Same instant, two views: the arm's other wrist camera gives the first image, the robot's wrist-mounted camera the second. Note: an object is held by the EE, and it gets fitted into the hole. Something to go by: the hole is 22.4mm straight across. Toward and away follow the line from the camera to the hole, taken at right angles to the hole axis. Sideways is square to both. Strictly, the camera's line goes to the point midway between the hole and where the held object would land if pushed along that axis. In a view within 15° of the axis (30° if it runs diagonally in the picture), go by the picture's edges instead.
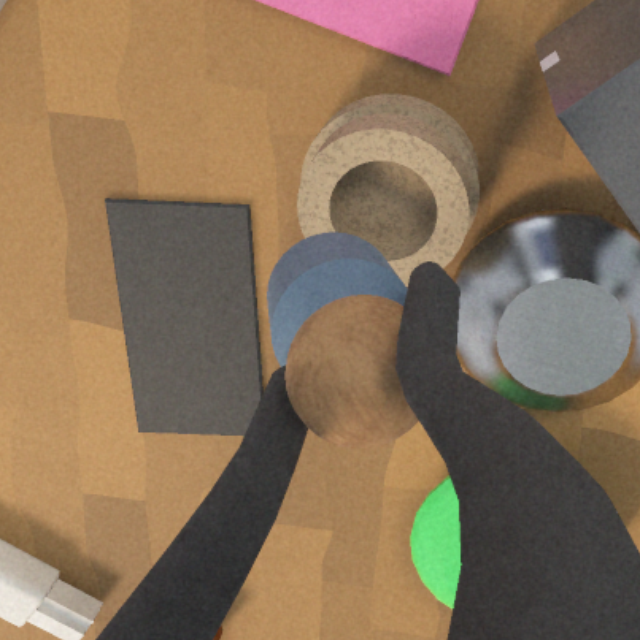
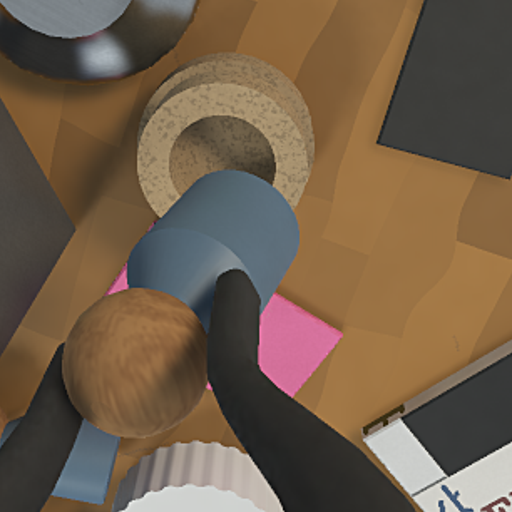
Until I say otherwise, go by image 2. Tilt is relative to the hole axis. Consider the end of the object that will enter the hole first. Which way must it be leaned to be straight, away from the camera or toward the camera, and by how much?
Away from the camera, 10°
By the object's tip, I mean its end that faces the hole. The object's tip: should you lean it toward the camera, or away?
away
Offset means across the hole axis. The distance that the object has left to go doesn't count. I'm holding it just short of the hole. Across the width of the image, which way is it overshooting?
To the right.
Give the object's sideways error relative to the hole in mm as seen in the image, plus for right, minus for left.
+5.0 mm
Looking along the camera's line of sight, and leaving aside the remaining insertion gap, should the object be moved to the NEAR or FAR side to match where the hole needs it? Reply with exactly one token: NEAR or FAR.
FAR
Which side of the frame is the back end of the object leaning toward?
Left
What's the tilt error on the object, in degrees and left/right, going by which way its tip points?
17° right
